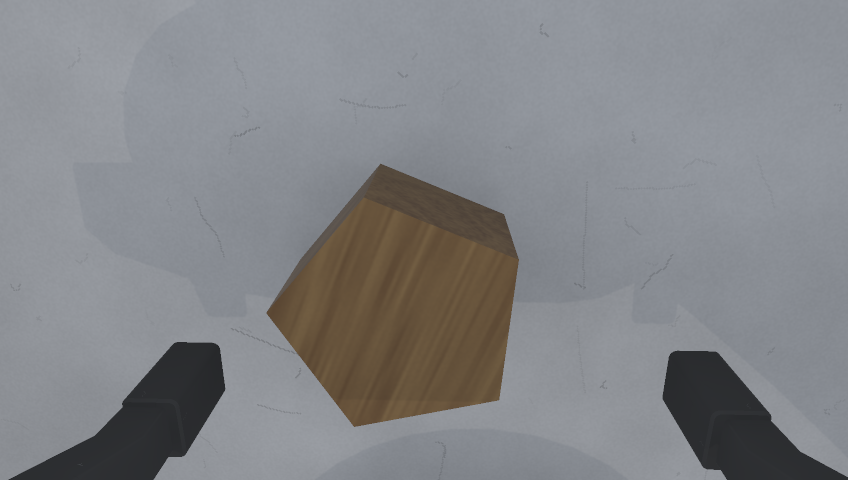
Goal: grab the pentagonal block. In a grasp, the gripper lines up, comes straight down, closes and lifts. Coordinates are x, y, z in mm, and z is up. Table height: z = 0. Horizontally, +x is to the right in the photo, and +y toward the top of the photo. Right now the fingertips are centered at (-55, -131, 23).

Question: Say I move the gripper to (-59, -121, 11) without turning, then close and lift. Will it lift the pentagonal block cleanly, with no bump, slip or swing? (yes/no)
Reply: yes

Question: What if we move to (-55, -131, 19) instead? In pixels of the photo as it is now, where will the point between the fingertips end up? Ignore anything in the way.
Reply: (441, 363)

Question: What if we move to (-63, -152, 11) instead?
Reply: (405, 419)

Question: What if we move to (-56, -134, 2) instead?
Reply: (435, 339)
